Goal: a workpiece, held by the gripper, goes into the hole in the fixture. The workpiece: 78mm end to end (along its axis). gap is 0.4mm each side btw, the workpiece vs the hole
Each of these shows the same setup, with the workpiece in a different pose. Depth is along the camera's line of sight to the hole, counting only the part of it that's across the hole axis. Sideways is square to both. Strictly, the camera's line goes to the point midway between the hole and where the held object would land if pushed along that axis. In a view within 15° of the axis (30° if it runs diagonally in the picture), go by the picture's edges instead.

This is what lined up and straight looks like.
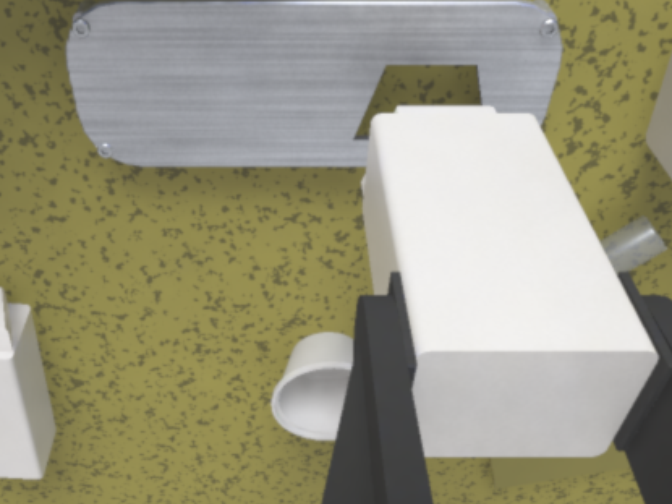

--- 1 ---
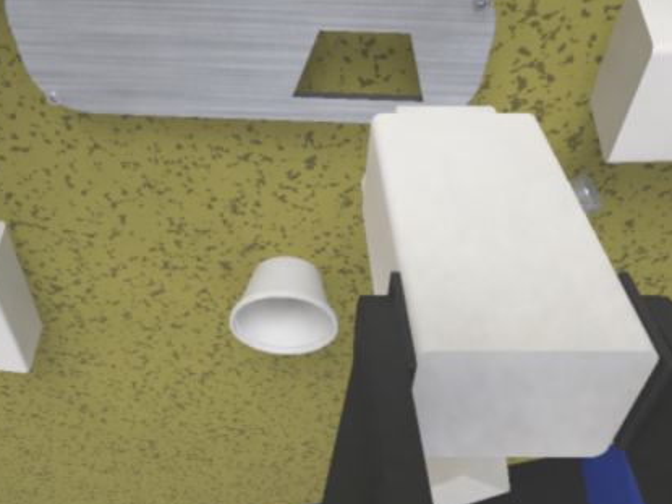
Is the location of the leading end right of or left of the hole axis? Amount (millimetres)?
Right, 17.2 mm
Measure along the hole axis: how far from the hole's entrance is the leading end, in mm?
26.7 mm

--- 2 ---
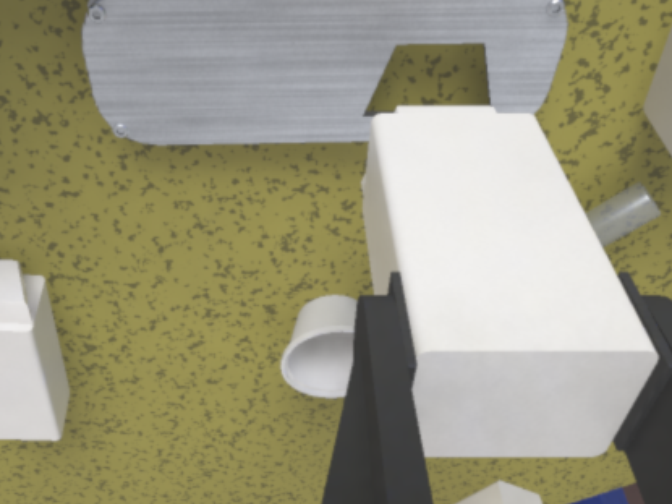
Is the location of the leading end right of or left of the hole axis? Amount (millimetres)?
Left, 3.3 mm
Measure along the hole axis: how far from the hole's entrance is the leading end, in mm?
27.2 mm

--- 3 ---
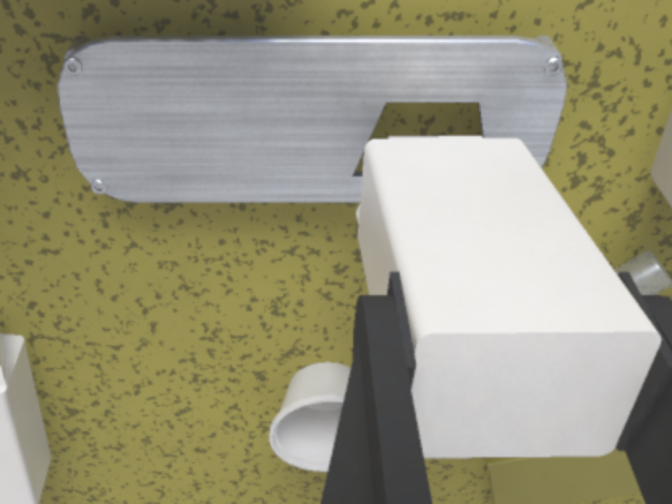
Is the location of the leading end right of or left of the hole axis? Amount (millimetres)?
Left, 1.4 mm
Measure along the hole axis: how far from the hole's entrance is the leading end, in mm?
9.2 mm

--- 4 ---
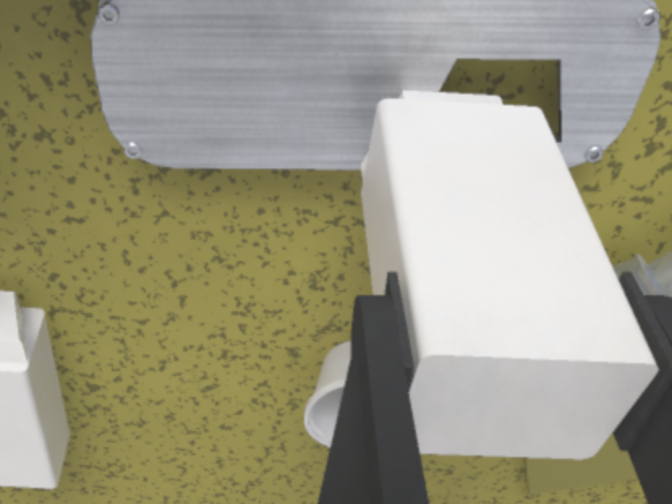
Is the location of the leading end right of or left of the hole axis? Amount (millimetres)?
Left, 13.1 mm
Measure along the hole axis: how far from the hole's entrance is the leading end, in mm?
0.1 mm
